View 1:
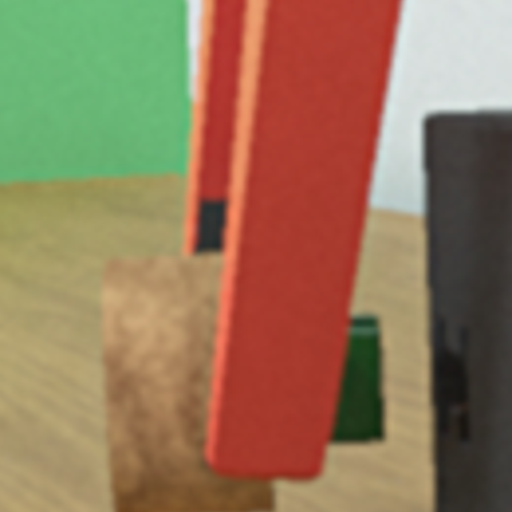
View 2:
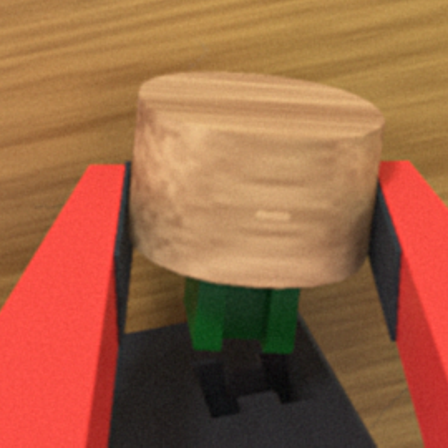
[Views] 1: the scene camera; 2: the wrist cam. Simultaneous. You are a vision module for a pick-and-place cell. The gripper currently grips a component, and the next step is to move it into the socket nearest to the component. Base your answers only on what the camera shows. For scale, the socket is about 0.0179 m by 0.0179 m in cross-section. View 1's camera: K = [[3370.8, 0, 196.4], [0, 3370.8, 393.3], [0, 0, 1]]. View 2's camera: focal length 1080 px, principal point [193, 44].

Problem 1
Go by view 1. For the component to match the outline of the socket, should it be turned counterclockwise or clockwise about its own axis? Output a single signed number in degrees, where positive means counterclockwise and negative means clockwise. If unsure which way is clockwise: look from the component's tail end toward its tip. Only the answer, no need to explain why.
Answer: +4
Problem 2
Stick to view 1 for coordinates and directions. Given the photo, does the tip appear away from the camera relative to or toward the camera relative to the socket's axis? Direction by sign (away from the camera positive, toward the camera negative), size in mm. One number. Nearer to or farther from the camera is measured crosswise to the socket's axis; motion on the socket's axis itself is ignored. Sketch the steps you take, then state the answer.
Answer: View 1: tip at [382, 377], socket at [451, 381]
View 2: tip at [235, 328], socket at [250, 379]
Let g be the gap along the axis, d the offset away from view 1's camera, and s the offset downward in view 1
s ≈ -1.3 mm
In view 1 it looks 10.5 mm out along the axis: 0.97 g + 0.25 d = 10.5
In view 2 it looks -1.7 mm across the axis (right is positive): 0.96 d - 0.28 s = -1.7
Solving: g = 11.4 mm, d = -2.2 mm
Answer: -2.2
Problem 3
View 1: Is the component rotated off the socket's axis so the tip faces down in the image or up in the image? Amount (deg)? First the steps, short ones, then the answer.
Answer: Tip at [382, 377]
30 mm back along its center line: [187, 385]
If it were straight, that would be at [190, 389]
The difference has a component of 3.7 px up in the image
At about 6.56 px/mm, that's 3.7 / 6.56 = 0.6 mm
Its tail end leans asin(0.6 / 30) = 1° that way, so its tip points down in the image
Answer: down, 1°
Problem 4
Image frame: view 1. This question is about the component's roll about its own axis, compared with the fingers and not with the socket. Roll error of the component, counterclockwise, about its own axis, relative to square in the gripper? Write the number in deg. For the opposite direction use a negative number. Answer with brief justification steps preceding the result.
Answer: Across its tip, its midline runs from [380, 324] to [384, 429]
Square in the fingers, that would run from [380, 326] to [384, 427]
So it's rolled about 6° counterclockwise
Answer: +6
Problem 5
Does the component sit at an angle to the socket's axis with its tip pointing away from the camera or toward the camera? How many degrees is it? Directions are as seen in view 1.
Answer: toward, 12°
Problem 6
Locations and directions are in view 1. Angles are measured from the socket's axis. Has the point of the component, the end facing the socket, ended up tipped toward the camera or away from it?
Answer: Toward the camera
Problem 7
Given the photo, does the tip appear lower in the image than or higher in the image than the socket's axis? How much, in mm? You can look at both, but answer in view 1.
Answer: higher, 1.3 mm
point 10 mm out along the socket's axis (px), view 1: [388, 385]
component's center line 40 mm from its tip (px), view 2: [259, 111]
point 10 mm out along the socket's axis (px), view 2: [245, 329]
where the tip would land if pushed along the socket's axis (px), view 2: [241, 385]
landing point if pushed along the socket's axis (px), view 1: [454, 372]
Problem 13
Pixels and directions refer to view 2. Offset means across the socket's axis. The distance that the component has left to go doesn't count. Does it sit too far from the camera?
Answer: No.
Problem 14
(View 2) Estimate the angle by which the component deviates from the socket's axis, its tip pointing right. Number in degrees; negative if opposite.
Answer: -12
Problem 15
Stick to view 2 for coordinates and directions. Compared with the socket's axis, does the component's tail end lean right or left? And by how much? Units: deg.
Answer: right, 12°
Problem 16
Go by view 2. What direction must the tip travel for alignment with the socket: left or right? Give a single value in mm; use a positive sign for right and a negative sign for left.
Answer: +1.7
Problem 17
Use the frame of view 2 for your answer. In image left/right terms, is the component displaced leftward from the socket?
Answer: Yes
